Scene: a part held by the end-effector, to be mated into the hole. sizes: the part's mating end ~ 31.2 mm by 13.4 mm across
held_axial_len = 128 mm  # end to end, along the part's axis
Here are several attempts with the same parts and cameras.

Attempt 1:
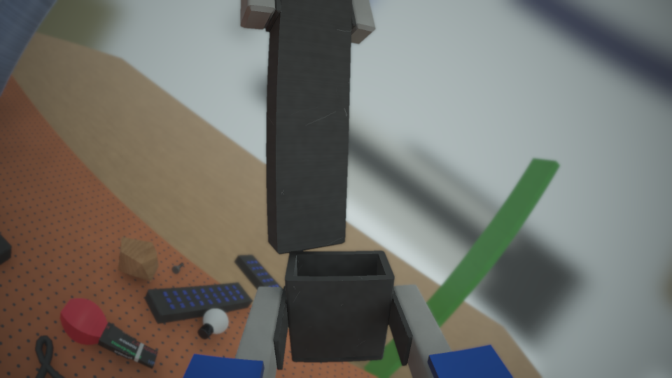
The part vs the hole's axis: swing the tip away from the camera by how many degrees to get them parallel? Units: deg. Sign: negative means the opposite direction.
5

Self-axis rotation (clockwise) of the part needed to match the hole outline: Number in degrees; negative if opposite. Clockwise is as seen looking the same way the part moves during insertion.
26

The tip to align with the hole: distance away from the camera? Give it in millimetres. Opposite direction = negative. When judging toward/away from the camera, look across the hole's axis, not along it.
-14

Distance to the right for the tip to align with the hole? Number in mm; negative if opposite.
13

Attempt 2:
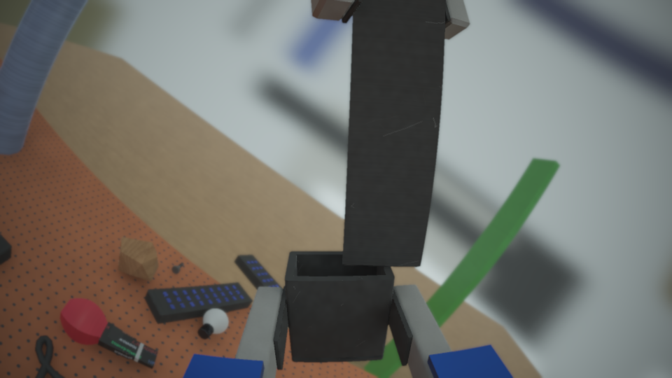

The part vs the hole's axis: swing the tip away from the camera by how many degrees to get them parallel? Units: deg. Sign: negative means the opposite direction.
-1

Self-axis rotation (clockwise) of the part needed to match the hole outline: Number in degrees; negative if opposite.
-5

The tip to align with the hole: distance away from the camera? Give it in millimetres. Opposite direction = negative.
-5

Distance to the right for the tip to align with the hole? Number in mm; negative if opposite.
-17

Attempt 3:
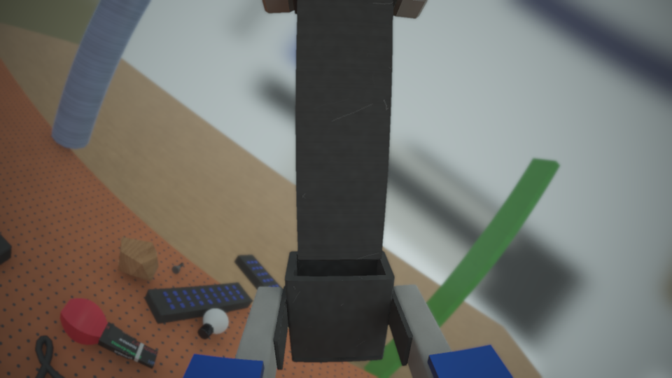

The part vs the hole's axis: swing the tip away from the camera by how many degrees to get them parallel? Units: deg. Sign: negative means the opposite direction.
0

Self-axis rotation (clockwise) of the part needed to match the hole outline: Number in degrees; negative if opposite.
0

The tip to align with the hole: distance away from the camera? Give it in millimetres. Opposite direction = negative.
0

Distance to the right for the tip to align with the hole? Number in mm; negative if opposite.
0

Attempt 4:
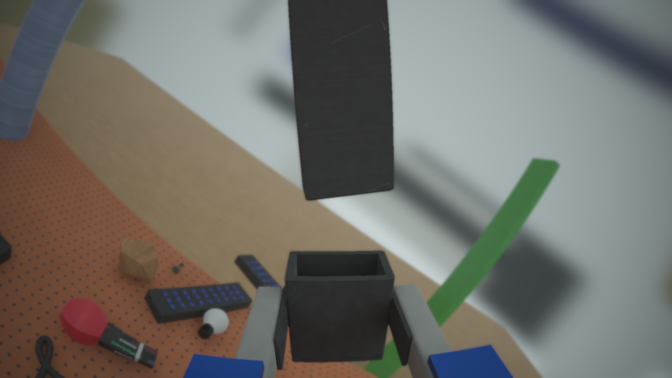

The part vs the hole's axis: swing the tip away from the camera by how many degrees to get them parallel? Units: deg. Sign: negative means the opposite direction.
-4

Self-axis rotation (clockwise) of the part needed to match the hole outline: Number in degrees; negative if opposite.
7

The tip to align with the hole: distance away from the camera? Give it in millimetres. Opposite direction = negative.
0

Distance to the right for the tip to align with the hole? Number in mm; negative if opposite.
-2

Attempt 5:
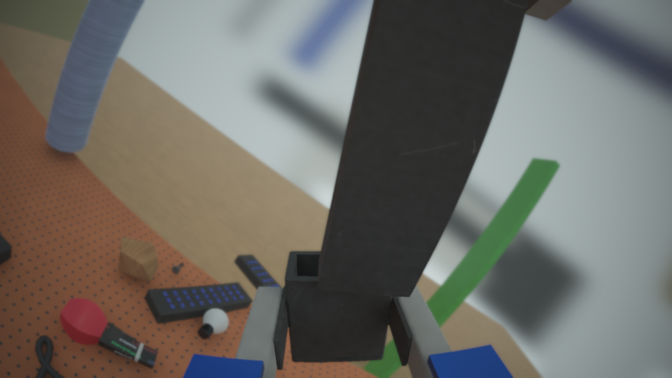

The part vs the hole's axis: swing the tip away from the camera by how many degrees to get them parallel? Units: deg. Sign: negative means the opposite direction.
-16

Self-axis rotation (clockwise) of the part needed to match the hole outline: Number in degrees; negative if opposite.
-1

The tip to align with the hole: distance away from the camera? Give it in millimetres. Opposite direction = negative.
17

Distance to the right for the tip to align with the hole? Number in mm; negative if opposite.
-9
